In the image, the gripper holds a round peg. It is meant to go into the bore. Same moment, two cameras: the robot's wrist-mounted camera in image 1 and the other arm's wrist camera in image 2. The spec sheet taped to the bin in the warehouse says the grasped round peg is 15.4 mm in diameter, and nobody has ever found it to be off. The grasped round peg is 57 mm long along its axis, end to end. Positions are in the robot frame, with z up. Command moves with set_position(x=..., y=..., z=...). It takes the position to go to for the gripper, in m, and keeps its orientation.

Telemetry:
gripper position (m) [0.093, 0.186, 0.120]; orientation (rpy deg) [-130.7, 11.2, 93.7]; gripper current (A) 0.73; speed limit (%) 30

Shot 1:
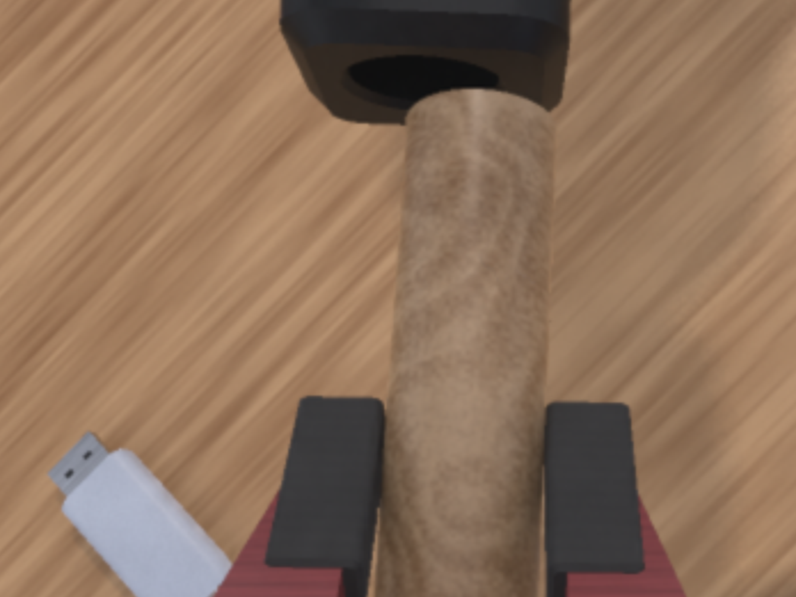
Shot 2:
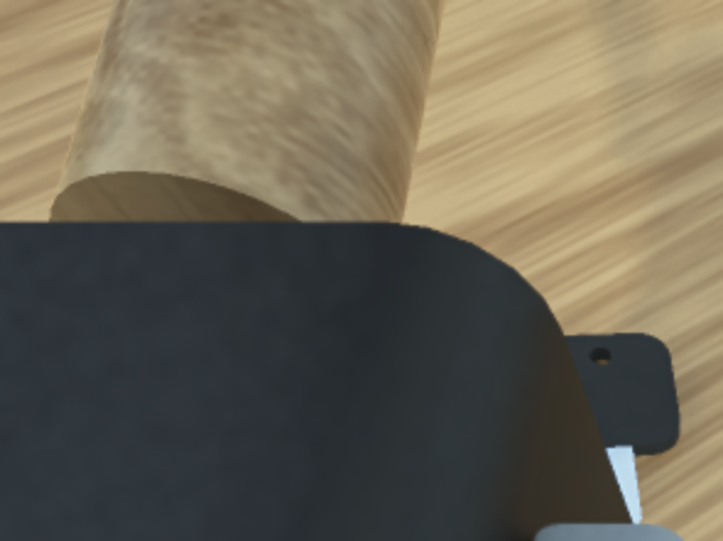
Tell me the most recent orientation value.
[-130.7, 11.2, 93.7]
